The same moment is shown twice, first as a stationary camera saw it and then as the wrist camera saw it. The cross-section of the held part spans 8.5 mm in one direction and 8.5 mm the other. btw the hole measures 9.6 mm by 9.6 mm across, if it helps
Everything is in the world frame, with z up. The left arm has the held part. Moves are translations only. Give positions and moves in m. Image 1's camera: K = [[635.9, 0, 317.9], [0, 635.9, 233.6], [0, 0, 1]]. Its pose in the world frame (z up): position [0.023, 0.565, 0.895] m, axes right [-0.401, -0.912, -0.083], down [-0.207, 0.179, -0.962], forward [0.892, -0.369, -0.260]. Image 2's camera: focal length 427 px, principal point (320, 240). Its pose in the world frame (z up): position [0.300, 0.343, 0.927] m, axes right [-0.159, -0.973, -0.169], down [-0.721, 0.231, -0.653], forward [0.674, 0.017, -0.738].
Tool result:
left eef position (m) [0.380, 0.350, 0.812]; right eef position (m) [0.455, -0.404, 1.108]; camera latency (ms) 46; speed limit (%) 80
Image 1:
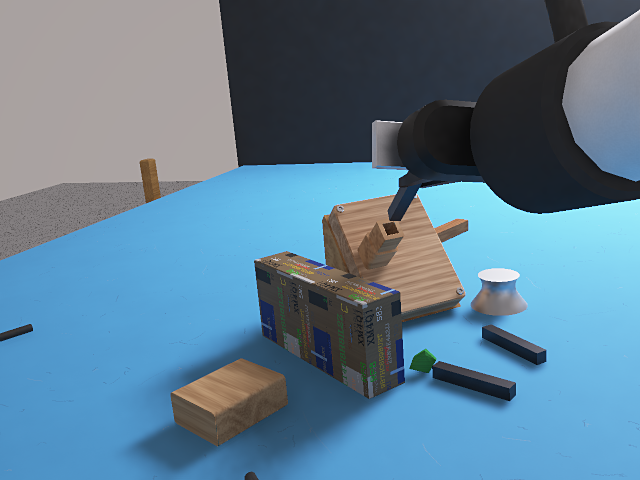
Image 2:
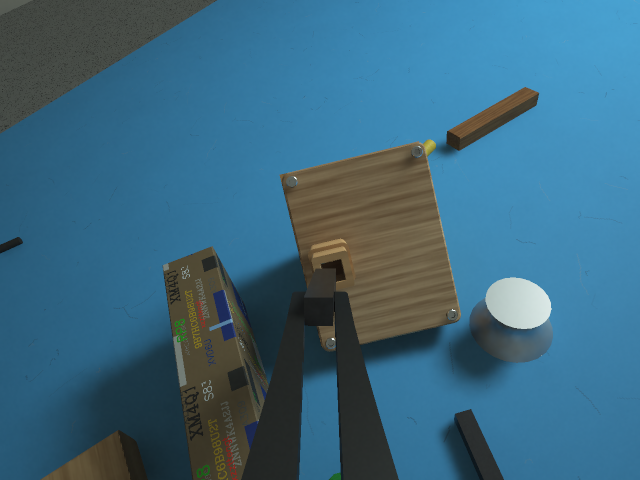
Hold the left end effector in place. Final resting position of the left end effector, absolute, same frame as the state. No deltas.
[0.380, 0.350, 0.812]
